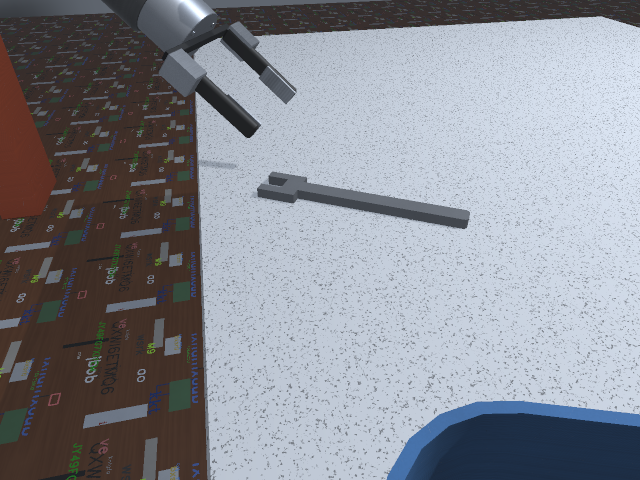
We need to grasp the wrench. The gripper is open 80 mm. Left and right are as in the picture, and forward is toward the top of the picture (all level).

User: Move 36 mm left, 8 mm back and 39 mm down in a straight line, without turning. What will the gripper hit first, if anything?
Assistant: Nothing
